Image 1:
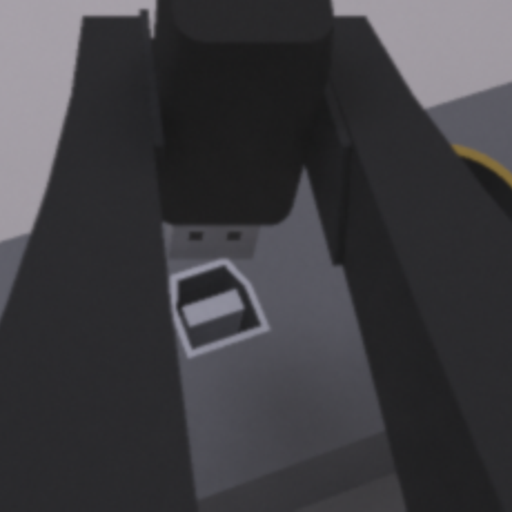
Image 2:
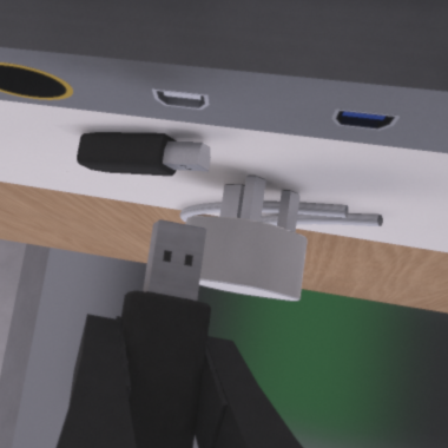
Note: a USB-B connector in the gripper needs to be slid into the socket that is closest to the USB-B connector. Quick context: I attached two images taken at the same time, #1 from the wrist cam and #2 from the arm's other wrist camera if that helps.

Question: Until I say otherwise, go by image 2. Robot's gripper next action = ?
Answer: Twist the USB-B connector 18° counterclockwise, as seen from its back end. Shift the USB-B connector 2.8 mm left and 0.9 mm farther from the camera. Then guide it straight in.
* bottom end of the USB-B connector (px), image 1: (207, 223)
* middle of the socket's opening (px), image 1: (213, 304)
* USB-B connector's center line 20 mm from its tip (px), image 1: (224, 124)
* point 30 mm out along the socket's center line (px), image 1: (239, 169)
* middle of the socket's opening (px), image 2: (181, 99)
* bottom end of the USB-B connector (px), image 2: (177, 226)
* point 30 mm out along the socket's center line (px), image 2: (153, 269)
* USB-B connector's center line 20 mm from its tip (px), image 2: (160, 347)
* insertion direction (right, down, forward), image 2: [0.18, -0.97, 0.19]
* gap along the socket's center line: 22.2 mm
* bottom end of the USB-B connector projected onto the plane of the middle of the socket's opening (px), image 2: (197, 100)
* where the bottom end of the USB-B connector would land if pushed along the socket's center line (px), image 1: (191, 318)
